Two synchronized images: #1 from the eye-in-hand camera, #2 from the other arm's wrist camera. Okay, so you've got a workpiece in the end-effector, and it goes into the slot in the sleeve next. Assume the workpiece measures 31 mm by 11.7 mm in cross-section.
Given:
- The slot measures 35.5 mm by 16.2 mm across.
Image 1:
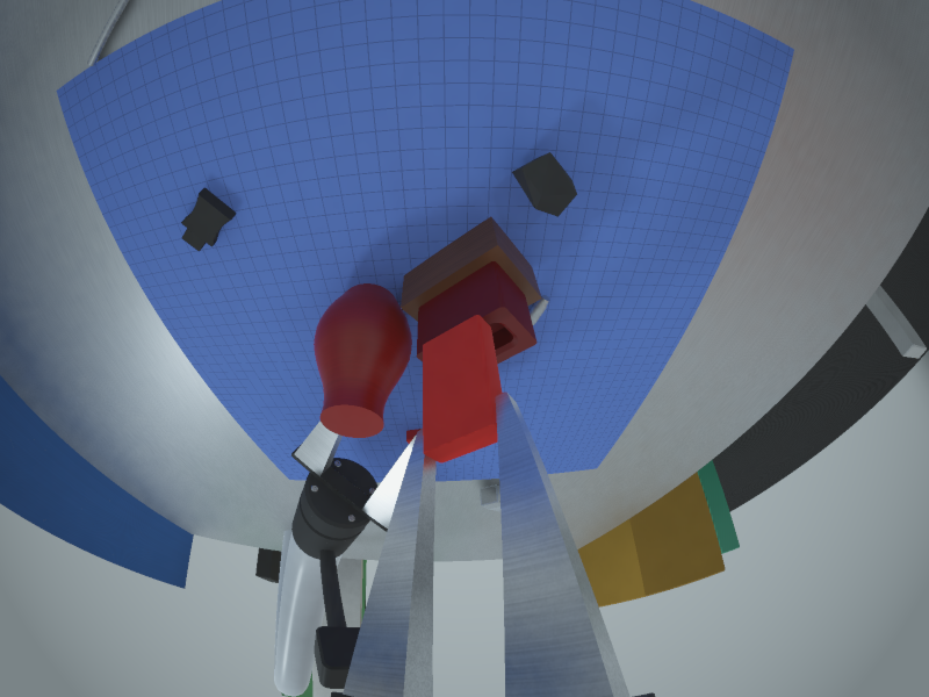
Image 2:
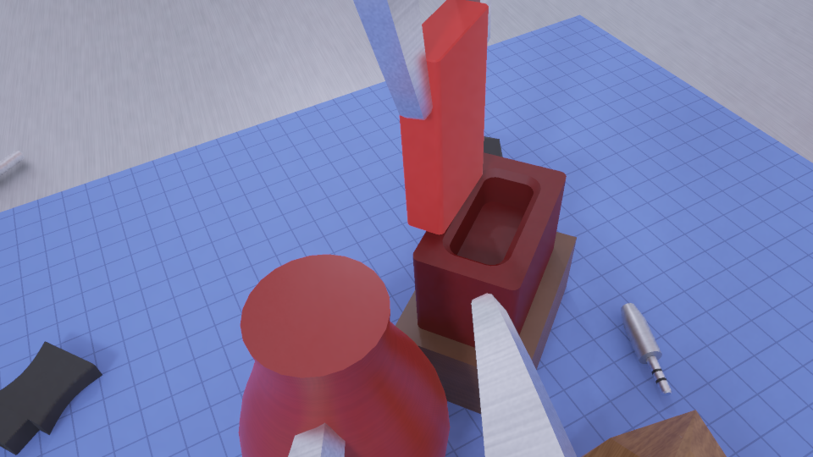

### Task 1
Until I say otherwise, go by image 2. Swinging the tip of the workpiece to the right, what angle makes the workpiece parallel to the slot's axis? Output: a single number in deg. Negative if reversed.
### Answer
0
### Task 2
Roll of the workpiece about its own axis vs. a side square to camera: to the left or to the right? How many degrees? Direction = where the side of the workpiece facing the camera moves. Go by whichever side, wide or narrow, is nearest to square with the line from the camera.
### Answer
Left, 25°
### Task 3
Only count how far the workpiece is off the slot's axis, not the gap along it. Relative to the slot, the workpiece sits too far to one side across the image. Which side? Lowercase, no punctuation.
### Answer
left
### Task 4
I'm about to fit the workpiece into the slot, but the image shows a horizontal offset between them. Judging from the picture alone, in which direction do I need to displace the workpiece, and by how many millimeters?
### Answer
Right, 14 mm.
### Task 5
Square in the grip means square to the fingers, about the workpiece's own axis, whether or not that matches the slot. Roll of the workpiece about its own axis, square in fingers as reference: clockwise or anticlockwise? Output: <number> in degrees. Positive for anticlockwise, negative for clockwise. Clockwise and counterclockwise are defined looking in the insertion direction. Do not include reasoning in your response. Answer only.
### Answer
0
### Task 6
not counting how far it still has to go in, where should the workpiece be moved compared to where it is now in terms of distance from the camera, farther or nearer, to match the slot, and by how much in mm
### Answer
nearer, 4 mm
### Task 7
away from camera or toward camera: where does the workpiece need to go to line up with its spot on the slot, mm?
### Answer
toward camera, 4 mm
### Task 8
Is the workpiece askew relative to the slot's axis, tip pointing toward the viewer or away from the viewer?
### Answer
Toward
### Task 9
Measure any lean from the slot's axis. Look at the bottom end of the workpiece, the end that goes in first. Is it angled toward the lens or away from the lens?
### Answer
toward
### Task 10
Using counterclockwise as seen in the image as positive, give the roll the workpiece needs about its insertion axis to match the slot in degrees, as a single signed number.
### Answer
3
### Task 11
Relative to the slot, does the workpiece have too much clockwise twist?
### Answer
Yes.
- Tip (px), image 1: [456, 336]
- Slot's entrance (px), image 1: [476, 349]
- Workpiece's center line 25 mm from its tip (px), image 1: [459, 380]
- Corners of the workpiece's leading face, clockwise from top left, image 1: [421, 345], [478, 313], [492, 328], [436, 358]
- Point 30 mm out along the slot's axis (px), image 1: [481, 402]
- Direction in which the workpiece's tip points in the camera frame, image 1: [-0.07, -0.73, 0.68]
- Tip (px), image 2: [446, 198]
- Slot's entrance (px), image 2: [493, 213]
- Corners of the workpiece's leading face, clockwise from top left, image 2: [450, 163], [484, 172], [442, 236], [405, 225]
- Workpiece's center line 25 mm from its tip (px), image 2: [445, 129]
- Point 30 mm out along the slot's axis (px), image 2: [498, 132]
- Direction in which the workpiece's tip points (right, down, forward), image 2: [0.06, 0.71, 0.70]
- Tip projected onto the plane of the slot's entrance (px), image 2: [446, 202]
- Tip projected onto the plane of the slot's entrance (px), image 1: [456, 334]
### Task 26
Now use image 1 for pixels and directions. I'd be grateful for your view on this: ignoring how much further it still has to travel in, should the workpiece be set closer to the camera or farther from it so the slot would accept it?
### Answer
farther
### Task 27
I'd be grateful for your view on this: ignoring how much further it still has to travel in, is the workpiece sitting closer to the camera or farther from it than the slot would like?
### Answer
closer
